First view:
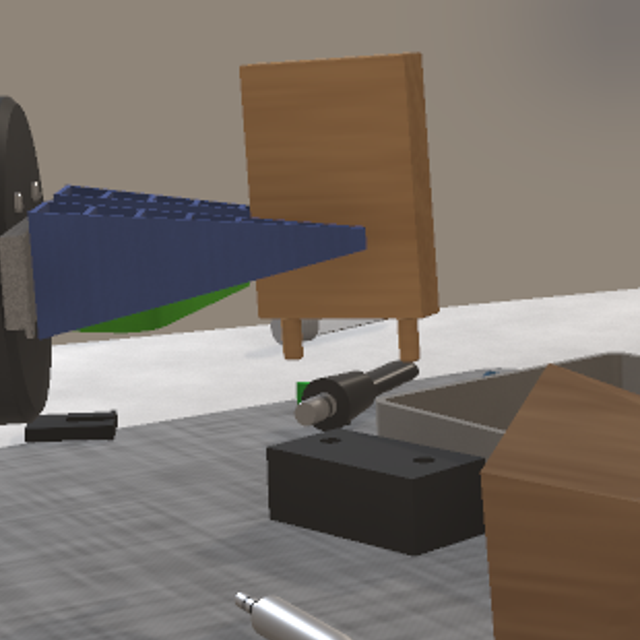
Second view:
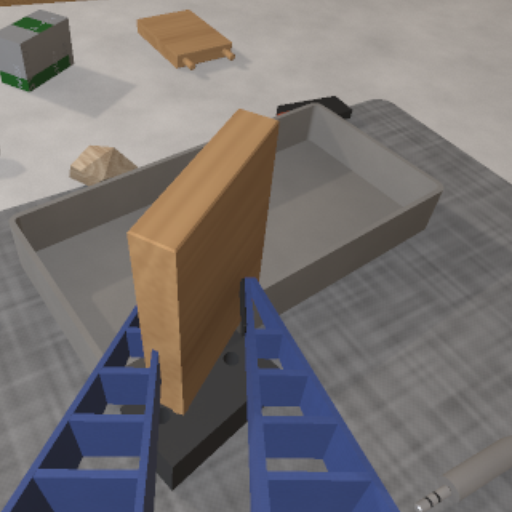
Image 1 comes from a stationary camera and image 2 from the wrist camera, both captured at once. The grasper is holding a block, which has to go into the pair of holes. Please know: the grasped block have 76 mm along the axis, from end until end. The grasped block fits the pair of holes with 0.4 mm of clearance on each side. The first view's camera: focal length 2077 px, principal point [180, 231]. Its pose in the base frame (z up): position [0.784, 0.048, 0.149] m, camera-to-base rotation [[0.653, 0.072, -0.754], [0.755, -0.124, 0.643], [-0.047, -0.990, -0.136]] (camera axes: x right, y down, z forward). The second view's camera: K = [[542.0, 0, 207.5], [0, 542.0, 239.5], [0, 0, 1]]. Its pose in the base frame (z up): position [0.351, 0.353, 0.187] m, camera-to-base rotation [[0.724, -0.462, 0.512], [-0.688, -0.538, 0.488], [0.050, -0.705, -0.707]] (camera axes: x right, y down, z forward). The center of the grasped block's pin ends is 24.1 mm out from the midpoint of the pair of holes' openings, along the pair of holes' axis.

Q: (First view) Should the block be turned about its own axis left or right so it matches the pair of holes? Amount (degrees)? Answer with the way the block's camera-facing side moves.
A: 18 degrees left
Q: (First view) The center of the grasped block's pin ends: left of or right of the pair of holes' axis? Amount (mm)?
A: 6 mm left
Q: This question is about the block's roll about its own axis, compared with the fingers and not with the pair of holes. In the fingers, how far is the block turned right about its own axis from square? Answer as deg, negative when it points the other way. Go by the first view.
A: -28
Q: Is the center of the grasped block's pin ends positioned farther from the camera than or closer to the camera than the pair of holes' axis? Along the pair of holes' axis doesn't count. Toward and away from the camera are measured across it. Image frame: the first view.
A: Closer
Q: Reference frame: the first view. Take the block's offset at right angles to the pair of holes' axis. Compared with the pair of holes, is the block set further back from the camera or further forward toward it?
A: Further forward
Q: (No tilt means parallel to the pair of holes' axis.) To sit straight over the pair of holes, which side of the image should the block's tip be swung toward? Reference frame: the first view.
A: Left
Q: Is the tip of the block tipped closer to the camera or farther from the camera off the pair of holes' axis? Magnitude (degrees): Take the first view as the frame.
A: 2 degrees closer
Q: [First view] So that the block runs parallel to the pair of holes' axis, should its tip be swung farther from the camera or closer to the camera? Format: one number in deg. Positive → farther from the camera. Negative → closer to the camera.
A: 2
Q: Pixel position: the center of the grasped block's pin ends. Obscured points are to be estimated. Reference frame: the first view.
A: [351, 360]
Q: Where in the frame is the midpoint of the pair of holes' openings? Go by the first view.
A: [376, 450]
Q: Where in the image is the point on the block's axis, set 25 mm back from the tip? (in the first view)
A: [343, 262]
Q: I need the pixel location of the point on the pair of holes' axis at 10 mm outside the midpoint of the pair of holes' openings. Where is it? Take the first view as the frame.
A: [375, 411]
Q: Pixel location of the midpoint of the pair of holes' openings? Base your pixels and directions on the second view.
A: [198, 386]
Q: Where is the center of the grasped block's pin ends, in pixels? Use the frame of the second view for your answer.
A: [207, 362]
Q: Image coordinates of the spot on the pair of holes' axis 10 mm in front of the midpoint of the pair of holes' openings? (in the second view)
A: [199, 370]
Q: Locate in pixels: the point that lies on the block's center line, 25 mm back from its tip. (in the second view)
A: [208, 315]
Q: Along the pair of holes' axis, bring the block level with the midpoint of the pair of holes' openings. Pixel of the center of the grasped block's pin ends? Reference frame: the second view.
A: [204, 401]
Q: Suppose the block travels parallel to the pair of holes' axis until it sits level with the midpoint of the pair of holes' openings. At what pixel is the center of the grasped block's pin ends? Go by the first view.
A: [354, 453]
